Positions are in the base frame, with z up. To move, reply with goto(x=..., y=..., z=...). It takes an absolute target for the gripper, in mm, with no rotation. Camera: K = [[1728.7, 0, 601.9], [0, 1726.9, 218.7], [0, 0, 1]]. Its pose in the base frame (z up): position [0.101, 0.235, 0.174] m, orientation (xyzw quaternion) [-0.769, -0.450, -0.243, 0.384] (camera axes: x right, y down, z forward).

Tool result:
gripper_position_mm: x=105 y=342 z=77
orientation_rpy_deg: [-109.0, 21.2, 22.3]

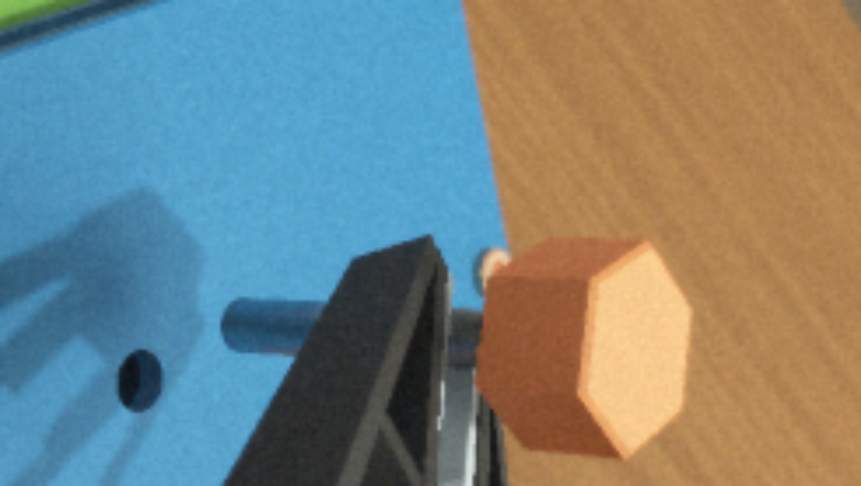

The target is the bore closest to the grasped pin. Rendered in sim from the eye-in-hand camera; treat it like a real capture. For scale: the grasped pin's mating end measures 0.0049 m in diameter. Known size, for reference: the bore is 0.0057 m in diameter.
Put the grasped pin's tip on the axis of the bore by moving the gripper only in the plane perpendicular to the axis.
goto(x=109, y=338, z=75)
